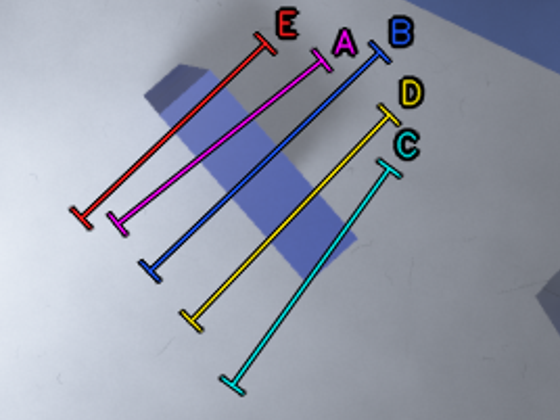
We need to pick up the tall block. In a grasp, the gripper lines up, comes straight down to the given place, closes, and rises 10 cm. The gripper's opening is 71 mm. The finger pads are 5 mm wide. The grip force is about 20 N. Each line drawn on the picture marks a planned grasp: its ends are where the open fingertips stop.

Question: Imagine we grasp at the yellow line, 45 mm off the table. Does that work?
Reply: Yes
